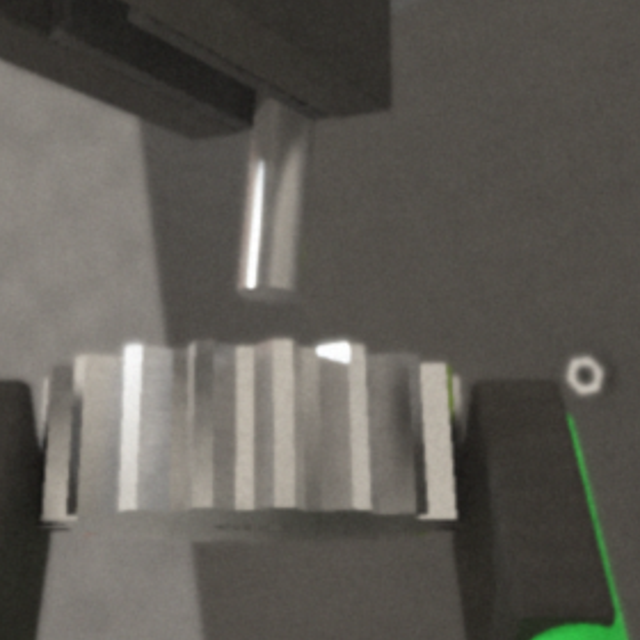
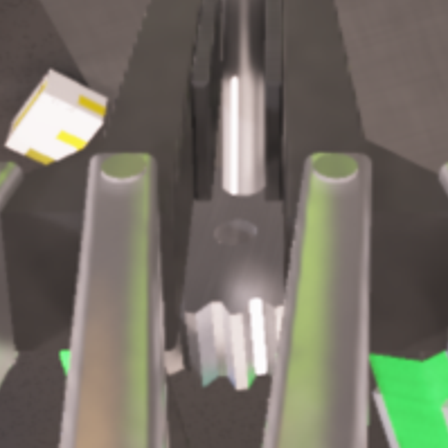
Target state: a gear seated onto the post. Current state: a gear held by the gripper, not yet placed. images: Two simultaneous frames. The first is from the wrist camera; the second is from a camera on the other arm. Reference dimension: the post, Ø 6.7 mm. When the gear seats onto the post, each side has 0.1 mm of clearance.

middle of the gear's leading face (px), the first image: (251, 382)
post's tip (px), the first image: (270, 294)
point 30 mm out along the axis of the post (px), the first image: (242, 622)
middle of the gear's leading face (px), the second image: (235, 232)
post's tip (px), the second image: (243, 184)
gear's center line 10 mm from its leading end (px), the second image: (239, 283)
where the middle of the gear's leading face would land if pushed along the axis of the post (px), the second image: (235, 184)
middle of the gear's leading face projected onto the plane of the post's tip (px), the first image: (259, 295)

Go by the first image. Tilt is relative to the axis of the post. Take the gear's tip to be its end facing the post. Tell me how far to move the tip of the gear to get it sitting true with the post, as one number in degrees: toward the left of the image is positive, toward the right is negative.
-5.2°

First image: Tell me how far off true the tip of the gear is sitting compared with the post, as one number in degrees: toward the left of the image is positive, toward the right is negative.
5.2°
